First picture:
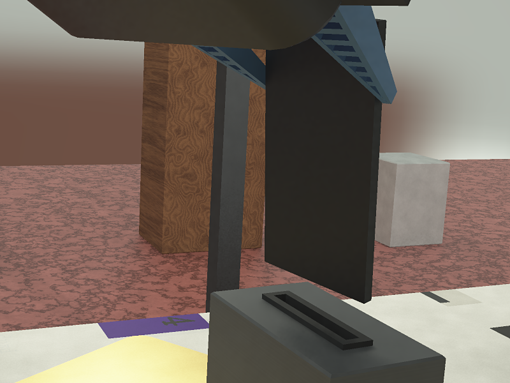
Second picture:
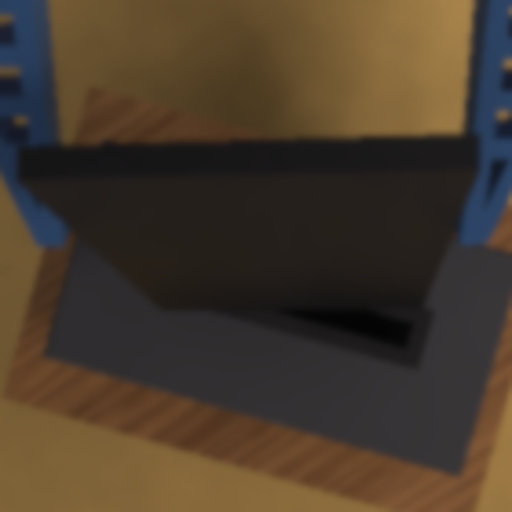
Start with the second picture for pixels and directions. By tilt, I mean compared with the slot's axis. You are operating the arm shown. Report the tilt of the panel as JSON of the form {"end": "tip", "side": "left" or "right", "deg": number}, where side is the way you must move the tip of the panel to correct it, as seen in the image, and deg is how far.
{"end": "tip", "side": "left", "deg": 4}

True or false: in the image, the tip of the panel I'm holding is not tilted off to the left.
True

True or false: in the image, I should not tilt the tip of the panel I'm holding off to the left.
False

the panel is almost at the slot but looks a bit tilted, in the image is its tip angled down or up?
its tip is angled down.

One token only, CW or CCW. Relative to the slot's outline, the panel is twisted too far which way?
CCW
